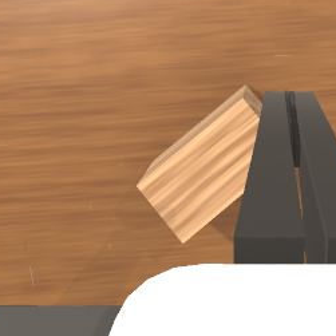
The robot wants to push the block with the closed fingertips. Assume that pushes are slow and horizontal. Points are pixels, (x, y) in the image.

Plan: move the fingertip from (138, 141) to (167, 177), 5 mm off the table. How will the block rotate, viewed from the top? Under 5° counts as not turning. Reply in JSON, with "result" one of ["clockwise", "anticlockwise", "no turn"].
{"result": "anticlockwise"}
